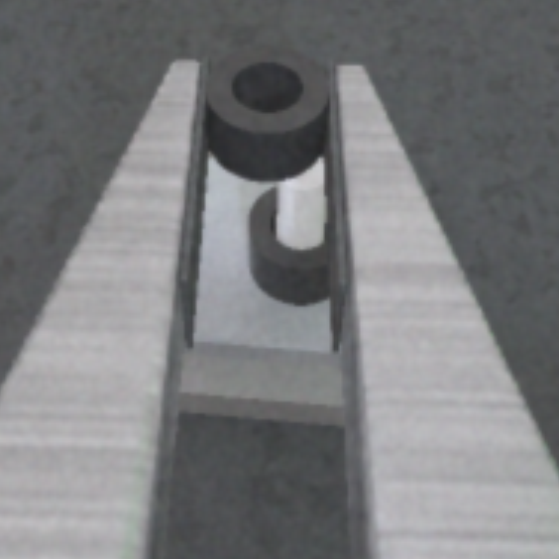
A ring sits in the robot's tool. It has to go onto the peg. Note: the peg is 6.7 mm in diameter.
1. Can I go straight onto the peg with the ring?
Not yet. Move the ring 4.9 mm right and 1.5 mm away from the camera. Then slide it straight on.
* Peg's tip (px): (303, 169)
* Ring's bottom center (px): (266, 137)
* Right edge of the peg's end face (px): (328, 170)
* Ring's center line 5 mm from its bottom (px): (266, 110)
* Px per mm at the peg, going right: 7.5
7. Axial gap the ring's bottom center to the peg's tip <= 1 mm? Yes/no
No
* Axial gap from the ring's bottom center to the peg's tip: 7.6 mm
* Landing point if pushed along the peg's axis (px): (266, 177)
